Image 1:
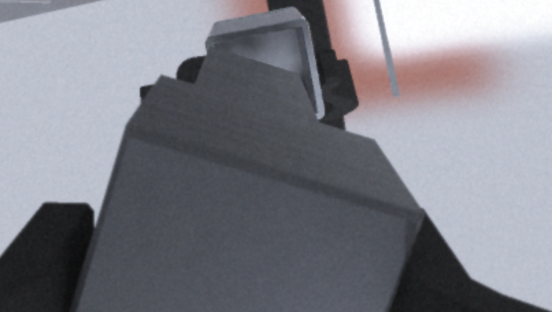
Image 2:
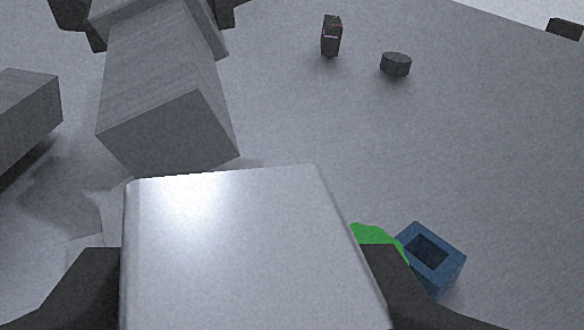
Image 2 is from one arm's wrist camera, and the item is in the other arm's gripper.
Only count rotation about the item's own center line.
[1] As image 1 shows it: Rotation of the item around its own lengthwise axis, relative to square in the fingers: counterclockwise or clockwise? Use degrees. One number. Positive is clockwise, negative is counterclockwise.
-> 16
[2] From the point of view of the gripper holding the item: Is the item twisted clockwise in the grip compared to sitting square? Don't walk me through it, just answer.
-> yes
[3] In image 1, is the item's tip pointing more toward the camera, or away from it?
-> away
